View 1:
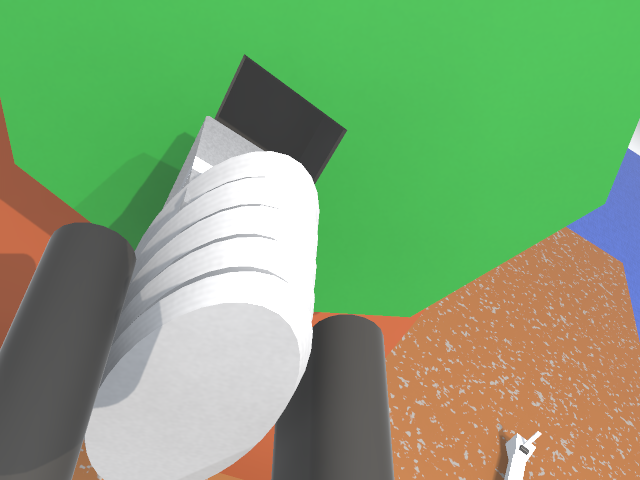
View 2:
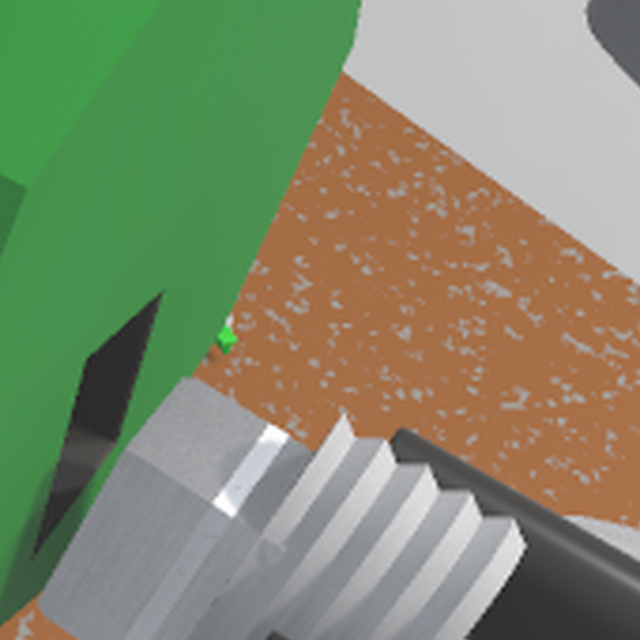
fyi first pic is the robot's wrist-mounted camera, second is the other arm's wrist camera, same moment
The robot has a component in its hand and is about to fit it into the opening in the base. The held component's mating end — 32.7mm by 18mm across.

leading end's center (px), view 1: (224, 207)
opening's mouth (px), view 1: (256, 170)
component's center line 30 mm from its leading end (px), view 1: (193, 362)
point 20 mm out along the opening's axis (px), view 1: (246, 244)
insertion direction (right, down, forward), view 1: [-0.01, -0.60, 0.80]
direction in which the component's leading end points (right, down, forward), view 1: [0.04, -0.71, 0.70]
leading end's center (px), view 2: (113, 483)
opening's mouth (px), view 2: (99, 416)
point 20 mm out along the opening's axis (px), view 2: (259, 503)
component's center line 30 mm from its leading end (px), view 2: (346, 637)
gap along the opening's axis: 4.6 mm
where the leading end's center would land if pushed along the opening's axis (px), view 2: (78, 464)
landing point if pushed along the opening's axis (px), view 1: (227, 191)
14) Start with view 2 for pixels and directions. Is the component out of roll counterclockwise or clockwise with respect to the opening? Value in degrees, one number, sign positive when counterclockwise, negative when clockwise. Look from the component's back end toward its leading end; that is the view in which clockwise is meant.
-0.1
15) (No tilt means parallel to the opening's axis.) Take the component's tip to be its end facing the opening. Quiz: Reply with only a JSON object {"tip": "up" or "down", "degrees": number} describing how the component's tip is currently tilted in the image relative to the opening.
{"tip": "up", "degrees": 4.5}
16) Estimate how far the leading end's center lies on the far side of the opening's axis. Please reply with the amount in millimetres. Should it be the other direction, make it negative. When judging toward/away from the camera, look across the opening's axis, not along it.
2.7
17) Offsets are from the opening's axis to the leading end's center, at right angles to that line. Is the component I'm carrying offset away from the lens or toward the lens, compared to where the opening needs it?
It's offset away from the lens.
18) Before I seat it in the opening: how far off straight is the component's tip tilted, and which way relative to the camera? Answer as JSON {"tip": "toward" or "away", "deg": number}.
{"tip": "toward", "deg": 7.5}
